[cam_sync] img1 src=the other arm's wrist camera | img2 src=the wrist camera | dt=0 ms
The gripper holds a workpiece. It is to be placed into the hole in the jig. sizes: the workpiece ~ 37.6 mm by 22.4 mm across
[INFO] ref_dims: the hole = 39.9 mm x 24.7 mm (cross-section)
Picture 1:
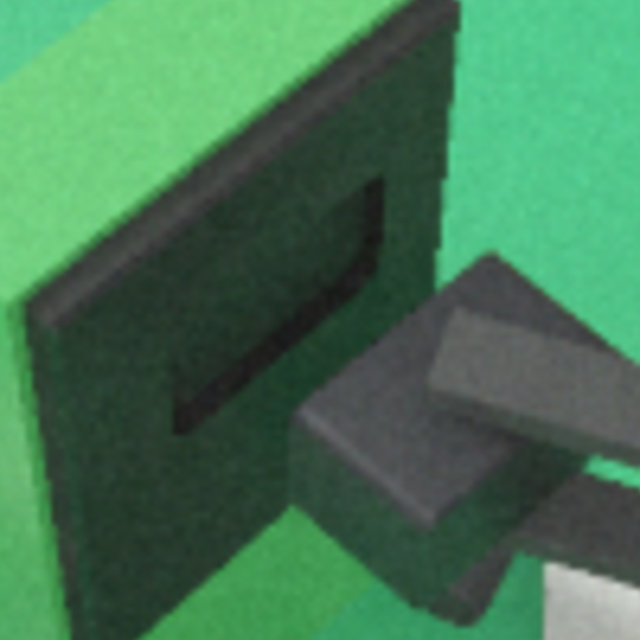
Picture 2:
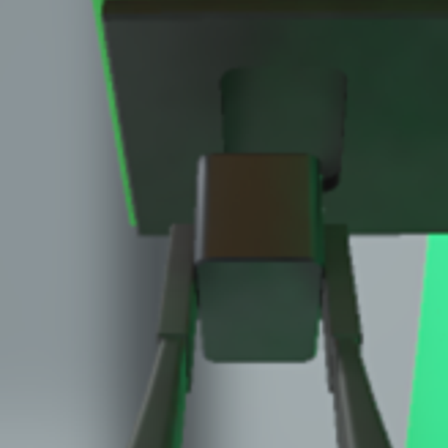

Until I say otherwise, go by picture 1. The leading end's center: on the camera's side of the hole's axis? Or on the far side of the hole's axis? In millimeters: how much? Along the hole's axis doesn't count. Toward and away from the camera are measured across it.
4.3 mm to the camera's side
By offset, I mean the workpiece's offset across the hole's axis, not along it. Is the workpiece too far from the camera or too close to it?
Too close to the camera, by 4.3 mm.
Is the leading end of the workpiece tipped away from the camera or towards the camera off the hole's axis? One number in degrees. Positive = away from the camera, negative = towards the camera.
+0.2
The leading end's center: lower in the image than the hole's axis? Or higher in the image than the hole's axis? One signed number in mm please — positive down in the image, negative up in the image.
-2.2
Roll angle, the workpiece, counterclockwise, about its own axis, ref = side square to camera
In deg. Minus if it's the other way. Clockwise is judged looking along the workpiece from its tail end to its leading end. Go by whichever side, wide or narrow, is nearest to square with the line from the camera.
-27.0
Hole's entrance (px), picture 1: (279, 306)
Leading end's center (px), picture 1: (388, 374)
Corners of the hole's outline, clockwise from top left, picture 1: (167, 343), (386, 165), (380, 274), (174, 446)
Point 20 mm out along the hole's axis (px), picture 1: (389, 396)
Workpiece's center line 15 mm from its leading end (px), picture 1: (474, 445)
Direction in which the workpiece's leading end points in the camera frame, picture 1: [-0.71, -0.62, 0.34]
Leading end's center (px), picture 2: (259, 212)
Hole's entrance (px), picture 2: (283, 134)
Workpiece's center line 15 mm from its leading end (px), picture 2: (259, 277)
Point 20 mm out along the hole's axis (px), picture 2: (284, 213)
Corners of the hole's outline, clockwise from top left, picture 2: (219, 67), (348, 66), (339, 192), (226, 193)
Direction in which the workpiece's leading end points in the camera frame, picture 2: [0.00, -0.79, 0.61]
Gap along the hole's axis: 19.6 mm
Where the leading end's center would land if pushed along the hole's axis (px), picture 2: (259, 134)
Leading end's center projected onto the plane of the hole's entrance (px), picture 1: (280, 285)
